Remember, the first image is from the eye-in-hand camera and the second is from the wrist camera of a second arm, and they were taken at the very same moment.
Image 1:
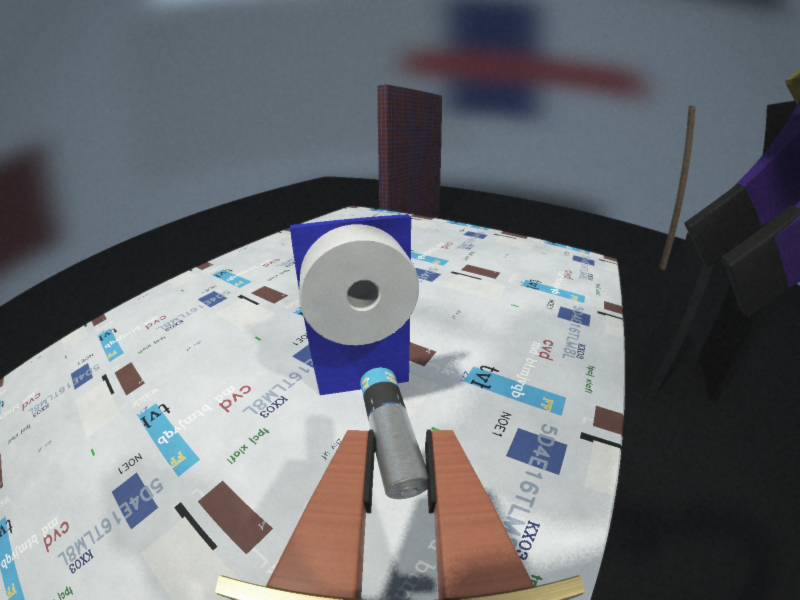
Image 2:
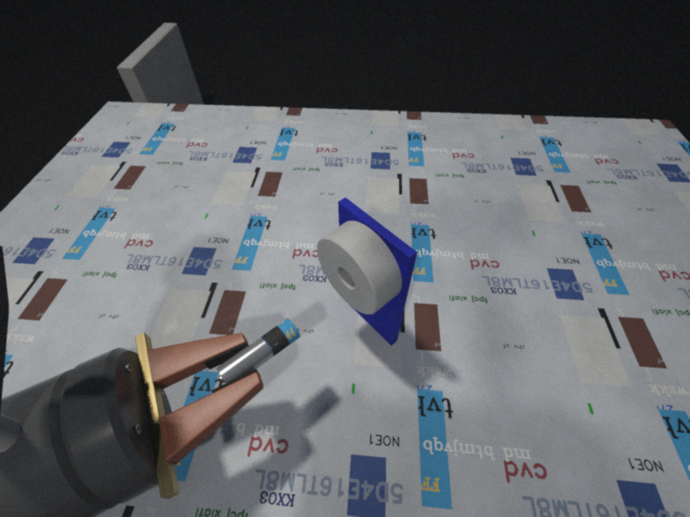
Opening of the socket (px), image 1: x=363, y=295
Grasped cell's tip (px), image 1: x=377, y=380
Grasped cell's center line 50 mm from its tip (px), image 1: x=408, y=489
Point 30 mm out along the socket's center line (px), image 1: x=374, y=330
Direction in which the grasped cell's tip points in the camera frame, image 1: [-0.23, -0.48, 0.85]
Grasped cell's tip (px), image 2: x=293, y=327
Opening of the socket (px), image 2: x=345, y=278
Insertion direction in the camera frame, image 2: [0.76, -0.52, 0.40]
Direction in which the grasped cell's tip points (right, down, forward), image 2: [0.76, -0.51, 0.40]
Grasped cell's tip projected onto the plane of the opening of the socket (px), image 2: x=344, y=290
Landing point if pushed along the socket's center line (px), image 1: x=362, y=323
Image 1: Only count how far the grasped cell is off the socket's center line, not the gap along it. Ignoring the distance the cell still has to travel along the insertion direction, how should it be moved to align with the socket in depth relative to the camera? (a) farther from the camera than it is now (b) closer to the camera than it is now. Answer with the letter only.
b
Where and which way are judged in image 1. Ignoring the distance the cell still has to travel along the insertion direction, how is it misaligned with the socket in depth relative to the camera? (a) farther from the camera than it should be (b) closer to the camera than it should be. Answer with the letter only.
a
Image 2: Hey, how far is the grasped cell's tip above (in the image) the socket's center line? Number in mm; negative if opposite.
-6
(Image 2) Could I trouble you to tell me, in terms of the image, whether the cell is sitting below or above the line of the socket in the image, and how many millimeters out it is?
Below, 6 mm
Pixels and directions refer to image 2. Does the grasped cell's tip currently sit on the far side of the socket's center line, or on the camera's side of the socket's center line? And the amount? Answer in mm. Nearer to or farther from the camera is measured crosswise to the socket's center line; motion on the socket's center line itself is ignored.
Far side, 15 mm
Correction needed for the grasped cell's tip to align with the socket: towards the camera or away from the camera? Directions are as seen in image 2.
Towards
